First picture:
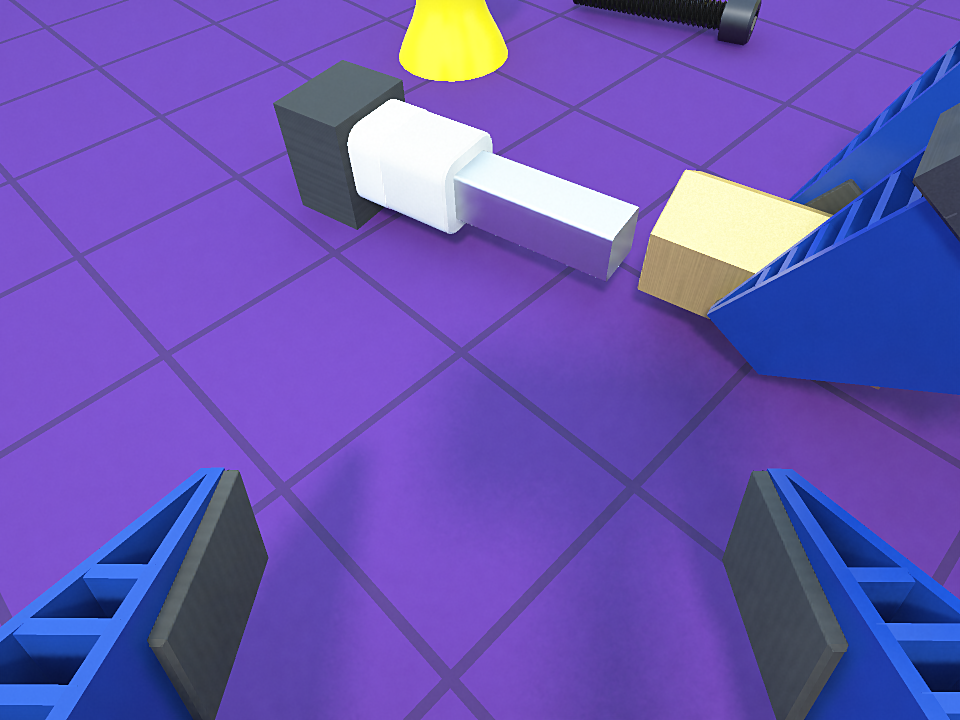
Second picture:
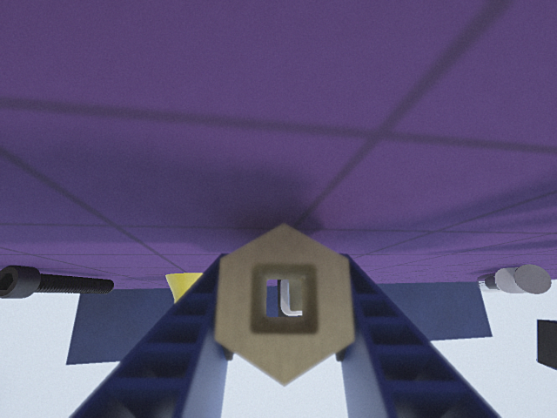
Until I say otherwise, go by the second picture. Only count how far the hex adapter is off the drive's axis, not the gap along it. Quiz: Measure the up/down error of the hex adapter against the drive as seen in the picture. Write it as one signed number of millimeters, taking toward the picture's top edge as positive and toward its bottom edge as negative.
-1.6 mm
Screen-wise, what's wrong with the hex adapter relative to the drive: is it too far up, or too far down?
It's too far down on the screen.
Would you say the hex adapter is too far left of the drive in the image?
Yes
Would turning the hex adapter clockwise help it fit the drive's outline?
No.
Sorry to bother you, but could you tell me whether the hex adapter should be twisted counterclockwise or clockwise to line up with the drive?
Counterclockwise
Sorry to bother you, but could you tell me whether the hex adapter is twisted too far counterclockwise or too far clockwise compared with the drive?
Clockwise
